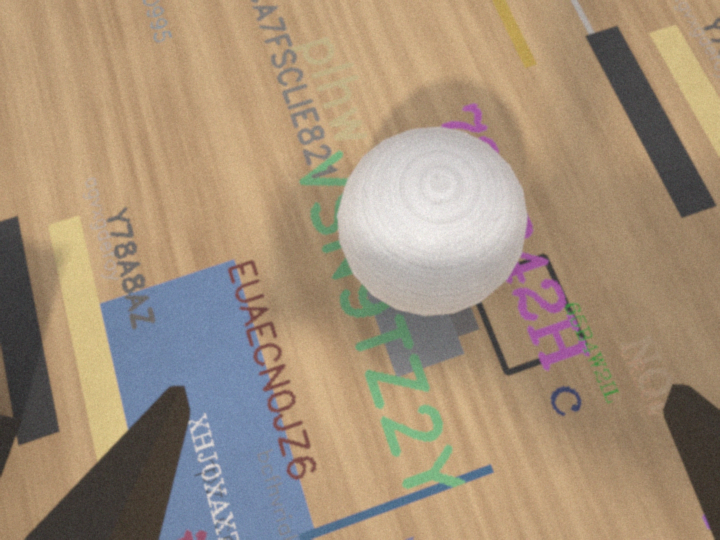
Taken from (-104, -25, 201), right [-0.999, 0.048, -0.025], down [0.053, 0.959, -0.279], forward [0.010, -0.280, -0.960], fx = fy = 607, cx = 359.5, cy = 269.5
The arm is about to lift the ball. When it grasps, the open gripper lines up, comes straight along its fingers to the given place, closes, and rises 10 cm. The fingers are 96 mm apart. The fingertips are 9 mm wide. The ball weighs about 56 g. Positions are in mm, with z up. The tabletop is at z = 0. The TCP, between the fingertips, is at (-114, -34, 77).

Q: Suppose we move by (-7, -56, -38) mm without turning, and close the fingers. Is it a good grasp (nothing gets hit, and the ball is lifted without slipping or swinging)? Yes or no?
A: Yes
